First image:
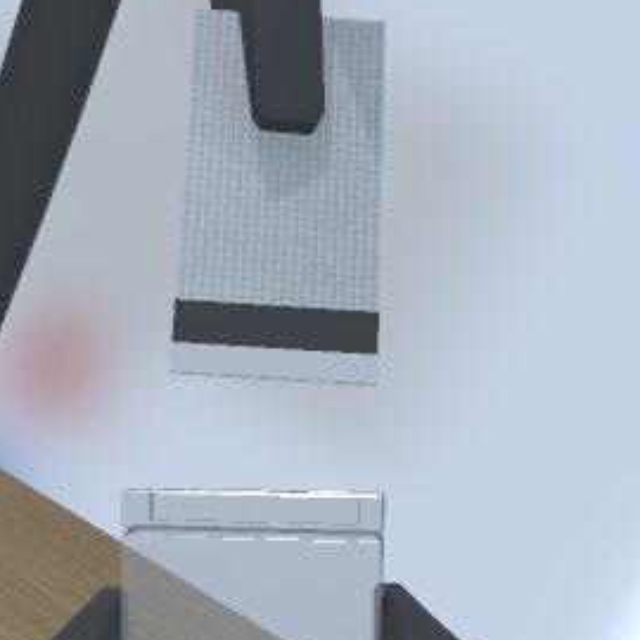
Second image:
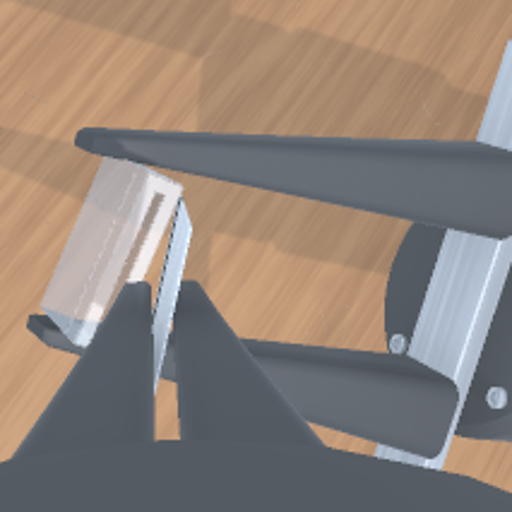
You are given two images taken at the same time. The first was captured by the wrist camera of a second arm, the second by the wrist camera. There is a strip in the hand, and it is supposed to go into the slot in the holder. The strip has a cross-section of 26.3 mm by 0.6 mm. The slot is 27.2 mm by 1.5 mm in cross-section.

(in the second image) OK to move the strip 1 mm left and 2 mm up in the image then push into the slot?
Not yet. That move goes the wrong way. Swing the strip's back end 19.4° right and 7.5° down in the image, pivoting on its tip. Turn it 11.4° clockwise, as seen from its back end. Shift the strip 1 mm left and 2 mm down in the image. Then slide it straight in.
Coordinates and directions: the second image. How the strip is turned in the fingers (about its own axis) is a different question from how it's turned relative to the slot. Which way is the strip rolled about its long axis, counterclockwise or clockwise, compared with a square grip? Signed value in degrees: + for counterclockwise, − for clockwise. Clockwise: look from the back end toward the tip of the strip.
-14.8
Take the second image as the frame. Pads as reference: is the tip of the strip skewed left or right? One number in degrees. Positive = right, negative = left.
0.0
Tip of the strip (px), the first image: (273, 378)
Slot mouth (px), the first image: (253, 491)
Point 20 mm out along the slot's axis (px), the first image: (255, 332)
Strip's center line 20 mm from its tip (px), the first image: (280, 236)
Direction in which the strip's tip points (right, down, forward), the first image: [-0.05, 0.97, -0.24]
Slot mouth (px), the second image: (129, 265)
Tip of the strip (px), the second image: (163, 273)
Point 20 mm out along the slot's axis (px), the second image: (168, 295)
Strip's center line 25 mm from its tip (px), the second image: (164, 297)
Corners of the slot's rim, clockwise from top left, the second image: (156, 193), (164, 196), (102, 336), (95, 334)
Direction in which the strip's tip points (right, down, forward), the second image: [0.01, -0.12, 0.99]
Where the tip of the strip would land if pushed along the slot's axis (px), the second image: (135, 253)
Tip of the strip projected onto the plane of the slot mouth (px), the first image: (272, 491)
